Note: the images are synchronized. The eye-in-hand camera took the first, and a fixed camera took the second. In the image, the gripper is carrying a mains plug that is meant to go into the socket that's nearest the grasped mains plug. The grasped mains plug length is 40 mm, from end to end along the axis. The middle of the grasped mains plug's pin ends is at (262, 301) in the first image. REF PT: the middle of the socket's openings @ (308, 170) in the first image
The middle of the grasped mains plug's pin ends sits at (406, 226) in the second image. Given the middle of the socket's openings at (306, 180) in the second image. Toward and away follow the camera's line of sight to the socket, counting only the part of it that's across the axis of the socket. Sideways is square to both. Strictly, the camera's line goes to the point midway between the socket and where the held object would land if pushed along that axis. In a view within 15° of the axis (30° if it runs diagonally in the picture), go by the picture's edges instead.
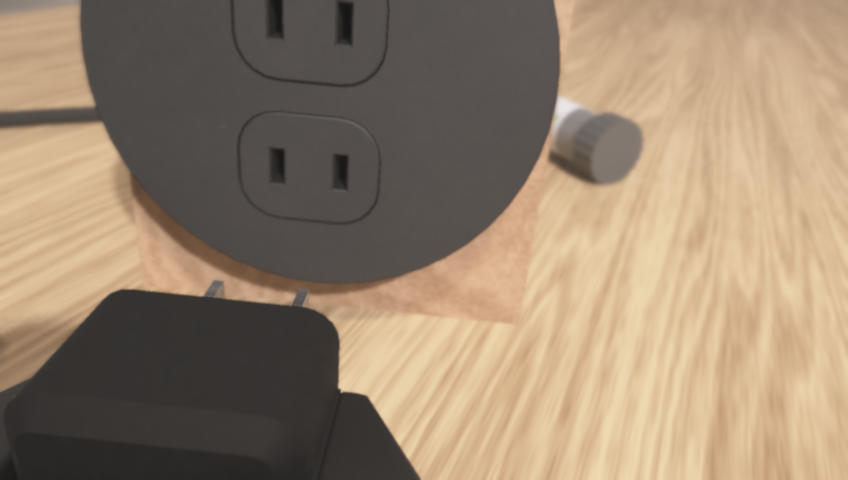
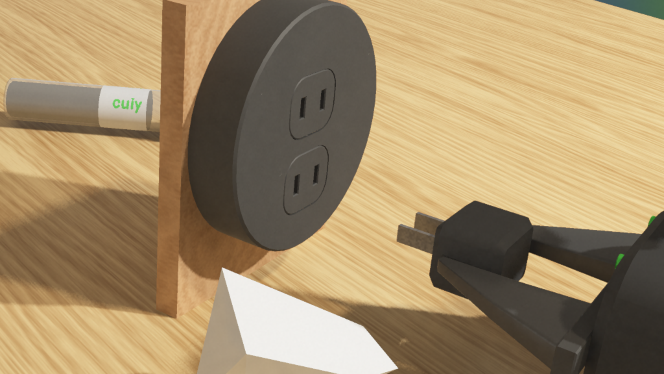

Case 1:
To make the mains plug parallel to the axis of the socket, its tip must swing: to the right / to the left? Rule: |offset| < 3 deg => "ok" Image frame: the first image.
ok

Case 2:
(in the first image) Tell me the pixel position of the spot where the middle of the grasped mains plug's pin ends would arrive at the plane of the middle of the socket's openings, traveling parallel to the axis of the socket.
(317, 195)

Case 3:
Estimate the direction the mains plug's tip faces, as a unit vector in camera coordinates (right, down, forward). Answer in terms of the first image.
[0.06, -0.45, 0.89]

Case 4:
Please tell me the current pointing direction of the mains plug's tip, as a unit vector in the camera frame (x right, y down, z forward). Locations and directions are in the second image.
[-0.84, -0.28, 0.46]

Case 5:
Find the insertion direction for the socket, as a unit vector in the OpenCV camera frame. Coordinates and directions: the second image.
[-0.84, -0.28, 0.46]

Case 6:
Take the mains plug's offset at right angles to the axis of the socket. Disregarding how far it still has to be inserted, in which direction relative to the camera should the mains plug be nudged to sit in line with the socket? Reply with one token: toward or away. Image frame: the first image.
toward

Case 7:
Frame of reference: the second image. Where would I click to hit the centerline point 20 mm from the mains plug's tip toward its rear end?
(459, 244)

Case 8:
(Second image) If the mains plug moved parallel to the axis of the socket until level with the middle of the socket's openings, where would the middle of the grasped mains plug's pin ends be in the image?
(308, 192)

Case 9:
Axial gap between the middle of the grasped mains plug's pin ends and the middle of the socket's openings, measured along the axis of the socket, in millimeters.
41 mm

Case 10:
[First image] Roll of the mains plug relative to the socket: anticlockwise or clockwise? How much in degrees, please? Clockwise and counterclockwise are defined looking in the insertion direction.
0 deg

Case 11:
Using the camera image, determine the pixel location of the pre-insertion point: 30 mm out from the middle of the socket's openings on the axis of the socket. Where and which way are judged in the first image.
(268, 236)
